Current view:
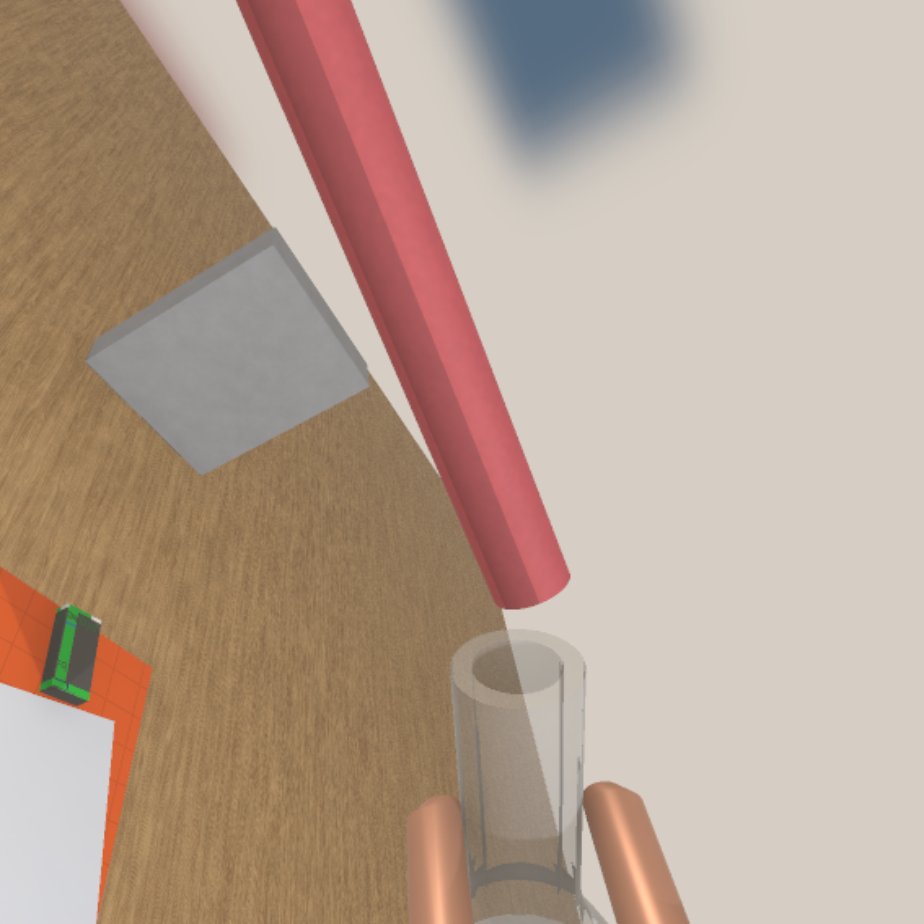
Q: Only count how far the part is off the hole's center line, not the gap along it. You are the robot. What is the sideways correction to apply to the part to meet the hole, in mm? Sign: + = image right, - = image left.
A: -1.5 mm
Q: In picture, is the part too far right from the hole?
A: Yes
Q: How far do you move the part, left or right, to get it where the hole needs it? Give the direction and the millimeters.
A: 1.5 mm left
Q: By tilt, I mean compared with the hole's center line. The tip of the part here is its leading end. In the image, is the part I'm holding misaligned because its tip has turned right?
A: Yes
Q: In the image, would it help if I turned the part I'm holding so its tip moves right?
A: No
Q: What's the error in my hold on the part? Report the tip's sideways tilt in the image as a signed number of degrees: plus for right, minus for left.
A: 18.9°
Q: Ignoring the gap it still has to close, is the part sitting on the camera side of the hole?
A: Yes
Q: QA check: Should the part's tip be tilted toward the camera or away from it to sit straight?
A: The tip should be tilted 1.6° away from the camera.
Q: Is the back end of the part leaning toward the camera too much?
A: No
